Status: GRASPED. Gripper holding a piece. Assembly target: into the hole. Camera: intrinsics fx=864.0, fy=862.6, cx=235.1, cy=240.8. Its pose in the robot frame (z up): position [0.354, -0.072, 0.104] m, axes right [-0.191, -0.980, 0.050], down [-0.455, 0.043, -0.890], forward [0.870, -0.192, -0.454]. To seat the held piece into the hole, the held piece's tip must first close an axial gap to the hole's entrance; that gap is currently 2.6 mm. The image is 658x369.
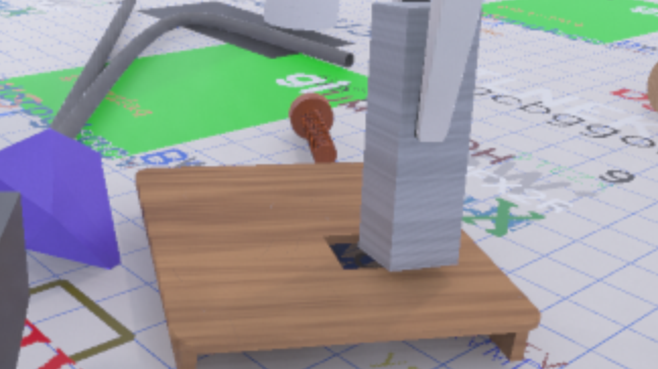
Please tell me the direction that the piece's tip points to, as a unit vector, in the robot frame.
[-0.14, -0.02, -0.99]
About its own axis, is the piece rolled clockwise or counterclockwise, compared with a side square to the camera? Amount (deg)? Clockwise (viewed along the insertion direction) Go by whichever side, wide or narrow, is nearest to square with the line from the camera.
Counterclockwise, 28°
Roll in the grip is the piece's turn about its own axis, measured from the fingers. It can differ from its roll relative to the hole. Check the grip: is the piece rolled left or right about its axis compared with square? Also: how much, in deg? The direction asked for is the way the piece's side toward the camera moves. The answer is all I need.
Right, 12°
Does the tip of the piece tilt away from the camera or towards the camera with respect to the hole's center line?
Towards
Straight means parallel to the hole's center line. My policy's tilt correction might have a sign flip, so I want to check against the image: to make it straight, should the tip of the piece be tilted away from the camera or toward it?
The tip should be tilted away from the camera.
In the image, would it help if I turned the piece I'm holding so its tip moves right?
No
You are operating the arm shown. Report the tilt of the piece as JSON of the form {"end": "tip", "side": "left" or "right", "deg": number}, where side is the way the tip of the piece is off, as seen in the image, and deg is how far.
{"end": "tip", "side": "right", "deg": 4}
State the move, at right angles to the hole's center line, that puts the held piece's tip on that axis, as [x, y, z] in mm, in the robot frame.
[7.8, 6.4, 0.0]
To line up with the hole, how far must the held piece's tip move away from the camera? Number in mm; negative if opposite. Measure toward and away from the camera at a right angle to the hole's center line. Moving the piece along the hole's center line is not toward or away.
4.6
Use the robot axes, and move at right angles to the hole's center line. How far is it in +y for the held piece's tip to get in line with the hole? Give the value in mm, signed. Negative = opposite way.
6.4
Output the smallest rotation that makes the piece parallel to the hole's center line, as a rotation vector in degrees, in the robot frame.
[1, -8, 0]
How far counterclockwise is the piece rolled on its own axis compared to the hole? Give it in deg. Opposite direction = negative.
5
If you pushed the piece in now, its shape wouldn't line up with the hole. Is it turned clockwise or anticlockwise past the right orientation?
It's turned anticlockwise past it.
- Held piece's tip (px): (406,255)
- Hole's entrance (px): (367,250)
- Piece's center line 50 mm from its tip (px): (424,28)
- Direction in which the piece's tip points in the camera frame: [-0.01, 0.94, 0.33]
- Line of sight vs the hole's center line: 63°
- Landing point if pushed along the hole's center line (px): (405,265)
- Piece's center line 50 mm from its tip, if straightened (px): (442,34)
